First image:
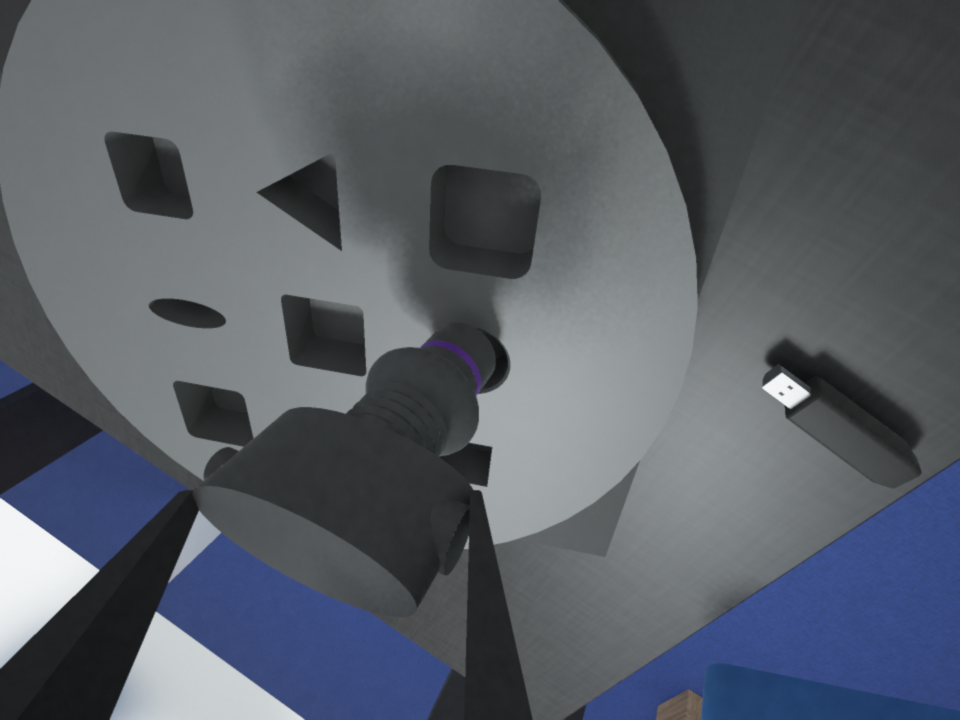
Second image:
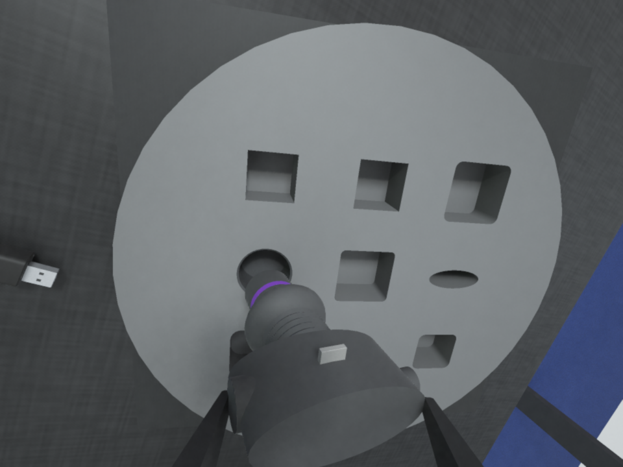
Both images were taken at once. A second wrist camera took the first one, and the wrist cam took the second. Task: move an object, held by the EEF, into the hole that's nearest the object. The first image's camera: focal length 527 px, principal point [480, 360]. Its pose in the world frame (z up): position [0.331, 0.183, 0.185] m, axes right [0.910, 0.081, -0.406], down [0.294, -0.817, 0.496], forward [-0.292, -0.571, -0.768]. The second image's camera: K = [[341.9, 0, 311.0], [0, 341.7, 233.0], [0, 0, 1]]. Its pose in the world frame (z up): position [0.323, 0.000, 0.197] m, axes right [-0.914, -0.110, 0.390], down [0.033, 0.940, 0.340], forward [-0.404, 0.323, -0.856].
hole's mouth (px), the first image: [470, 361]
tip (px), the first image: [464, 352]
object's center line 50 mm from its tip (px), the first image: [383, 447]
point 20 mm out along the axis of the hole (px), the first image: [458, 396]
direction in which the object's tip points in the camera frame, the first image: [0.40, -0.51, 0.76]
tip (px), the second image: [267, 290]
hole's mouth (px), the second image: [264, 274]
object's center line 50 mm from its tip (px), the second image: [303, 353]
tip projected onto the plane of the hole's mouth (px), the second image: [267, 285]
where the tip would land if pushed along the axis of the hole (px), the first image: [467, 345]
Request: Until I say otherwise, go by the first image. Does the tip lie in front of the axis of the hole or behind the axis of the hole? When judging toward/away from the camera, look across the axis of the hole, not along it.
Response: in front
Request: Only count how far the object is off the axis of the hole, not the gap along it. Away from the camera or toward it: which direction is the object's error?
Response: Toward the camera.
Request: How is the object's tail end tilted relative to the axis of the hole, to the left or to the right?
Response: left
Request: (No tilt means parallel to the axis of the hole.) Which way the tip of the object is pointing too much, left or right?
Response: It points too much to the right.
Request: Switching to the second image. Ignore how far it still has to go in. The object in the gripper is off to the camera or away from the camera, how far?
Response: Away from the camera, 7 mm.
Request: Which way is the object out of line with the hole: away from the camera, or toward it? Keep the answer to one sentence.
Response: It is out of line away from the camera.
